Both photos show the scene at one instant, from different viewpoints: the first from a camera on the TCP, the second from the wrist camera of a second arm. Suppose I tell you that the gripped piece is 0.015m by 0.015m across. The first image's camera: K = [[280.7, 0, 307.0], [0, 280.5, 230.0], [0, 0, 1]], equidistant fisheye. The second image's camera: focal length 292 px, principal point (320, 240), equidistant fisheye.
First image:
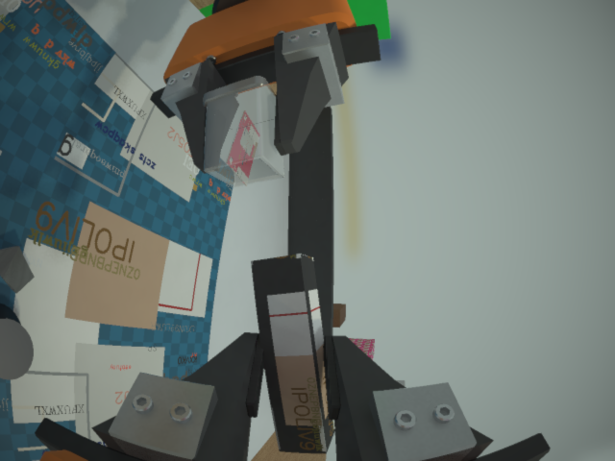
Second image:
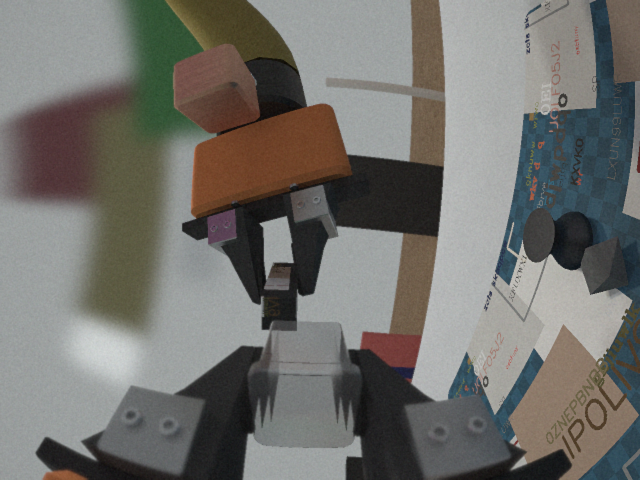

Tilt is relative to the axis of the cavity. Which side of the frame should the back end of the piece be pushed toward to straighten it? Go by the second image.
Right
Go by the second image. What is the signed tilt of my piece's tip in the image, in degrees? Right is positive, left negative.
3°
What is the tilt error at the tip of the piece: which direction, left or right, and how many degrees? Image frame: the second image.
Right, 3°
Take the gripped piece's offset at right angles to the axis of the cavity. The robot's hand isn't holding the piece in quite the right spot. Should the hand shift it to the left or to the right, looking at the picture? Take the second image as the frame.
It should shift it to the right.
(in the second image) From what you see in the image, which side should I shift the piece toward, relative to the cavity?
The right
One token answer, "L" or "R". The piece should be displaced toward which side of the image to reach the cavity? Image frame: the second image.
R
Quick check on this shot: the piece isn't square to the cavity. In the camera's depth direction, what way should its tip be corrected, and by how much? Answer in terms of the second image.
Toward the camera, 2°
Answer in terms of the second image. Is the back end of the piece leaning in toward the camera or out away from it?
toward
